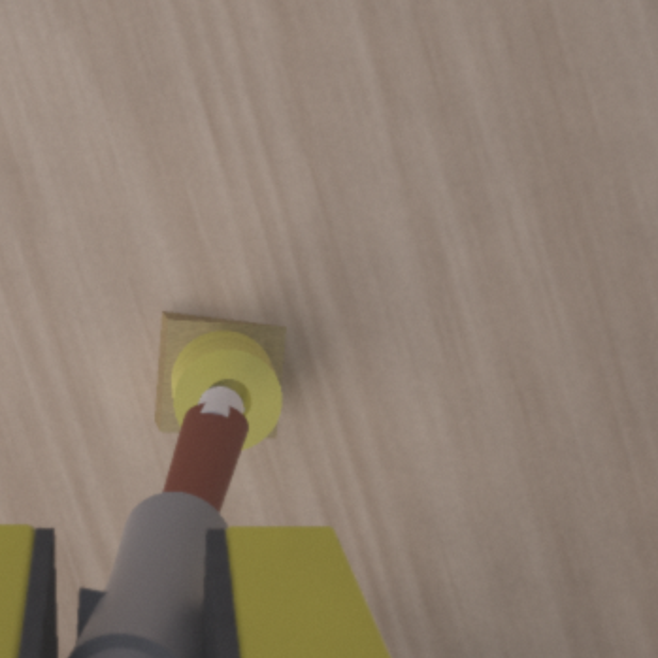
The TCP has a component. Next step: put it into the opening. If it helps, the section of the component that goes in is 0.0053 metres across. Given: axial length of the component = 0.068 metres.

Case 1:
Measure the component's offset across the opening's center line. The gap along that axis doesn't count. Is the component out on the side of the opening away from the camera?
No

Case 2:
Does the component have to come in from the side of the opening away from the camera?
No

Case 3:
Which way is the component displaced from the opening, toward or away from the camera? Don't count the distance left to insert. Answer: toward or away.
toward

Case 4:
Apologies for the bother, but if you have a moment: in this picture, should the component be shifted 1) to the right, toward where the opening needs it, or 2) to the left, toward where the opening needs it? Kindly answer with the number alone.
1

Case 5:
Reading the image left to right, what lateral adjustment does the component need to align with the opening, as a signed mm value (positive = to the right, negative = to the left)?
+1 mm

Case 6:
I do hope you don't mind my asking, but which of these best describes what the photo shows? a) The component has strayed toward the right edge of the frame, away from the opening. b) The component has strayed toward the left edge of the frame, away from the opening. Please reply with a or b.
b

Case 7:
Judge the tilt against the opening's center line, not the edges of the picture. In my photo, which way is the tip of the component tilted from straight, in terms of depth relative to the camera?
Away from the camera

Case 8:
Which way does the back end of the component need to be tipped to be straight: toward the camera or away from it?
The back end needs to be tipped away from the camera.

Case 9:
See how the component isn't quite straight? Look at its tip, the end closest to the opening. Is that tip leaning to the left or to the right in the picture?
Right

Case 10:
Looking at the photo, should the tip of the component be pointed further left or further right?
It should be pointed further left.

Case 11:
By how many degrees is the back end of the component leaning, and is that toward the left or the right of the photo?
11°, toward the left.
